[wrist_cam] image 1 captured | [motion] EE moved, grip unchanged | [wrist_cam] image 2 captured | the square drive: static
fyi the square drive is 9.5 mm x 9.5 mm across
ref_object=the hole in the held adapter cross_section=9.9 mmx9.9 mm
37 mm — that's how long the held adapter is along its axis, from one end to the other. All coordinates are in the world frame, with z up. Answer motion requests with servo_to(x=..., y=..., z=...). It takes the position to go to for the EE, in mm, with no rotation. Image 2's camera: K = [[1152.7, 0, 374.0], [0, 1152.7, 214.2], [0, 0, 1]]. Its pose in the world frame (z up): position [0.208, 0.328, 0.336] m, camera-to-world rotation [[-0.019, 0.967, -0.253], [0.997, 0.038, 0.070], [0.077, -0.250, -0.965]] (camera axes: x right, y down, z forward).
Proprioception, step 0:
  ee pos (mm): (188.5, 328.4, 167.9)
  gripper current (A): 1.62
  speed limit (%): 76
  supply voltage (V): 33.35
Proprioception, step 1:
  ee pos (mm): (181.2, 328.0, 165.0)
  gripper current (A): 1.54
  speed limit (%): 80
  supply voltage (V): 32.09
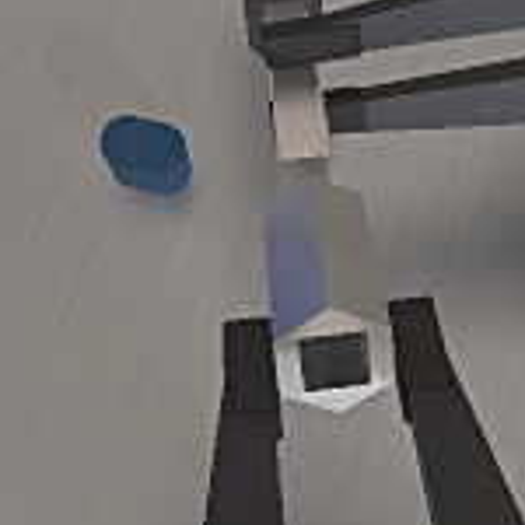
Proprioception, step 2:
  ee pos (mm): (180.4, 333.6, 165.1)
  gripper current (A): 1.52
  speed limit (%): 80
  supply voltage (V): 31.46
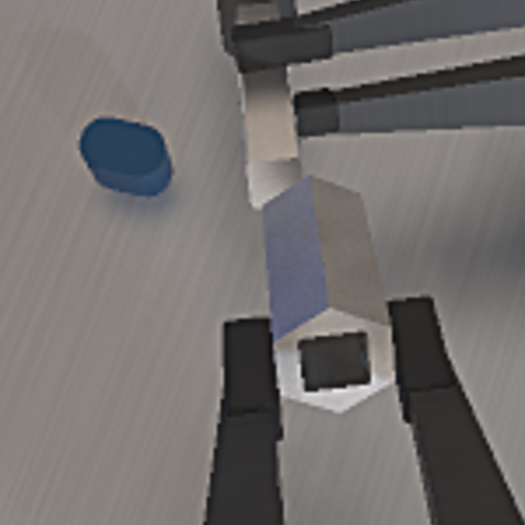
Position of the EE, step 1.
(181.2, 328.0, 165.0)
